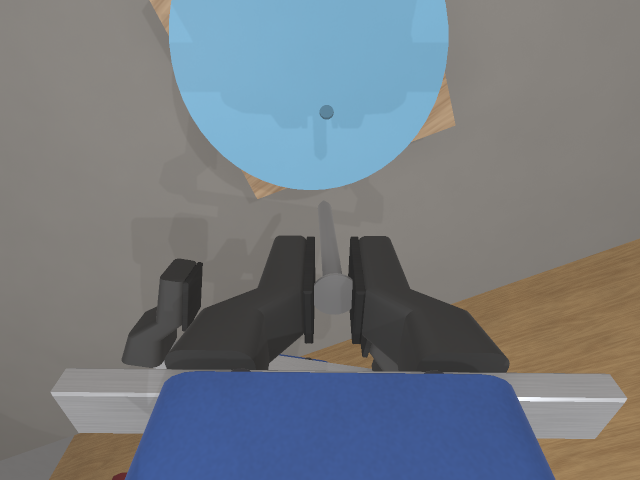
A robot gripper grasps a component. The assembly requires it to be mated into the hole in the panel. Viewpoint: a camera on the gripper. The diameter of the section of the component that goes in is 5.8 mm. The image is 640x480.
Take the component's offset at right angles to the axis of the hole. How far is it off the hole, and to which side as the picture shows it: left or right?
2 mm to the left

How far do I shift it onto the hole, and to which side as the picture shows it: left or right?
2 mm to the right

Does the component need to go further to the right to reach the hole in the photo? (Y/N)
Y

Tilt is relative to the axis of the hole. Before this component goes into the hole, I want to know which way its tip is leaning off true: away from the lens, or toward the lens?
Away from the lens

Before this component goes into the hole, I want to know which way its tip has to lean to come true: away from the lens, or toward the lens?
Toward the lens

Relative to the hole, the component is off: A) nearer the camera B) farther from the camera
B

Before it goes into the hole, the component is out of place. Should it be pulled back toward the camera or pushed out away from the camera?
Pulled back

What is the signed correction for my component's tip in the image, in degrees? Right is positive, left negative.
2.3°
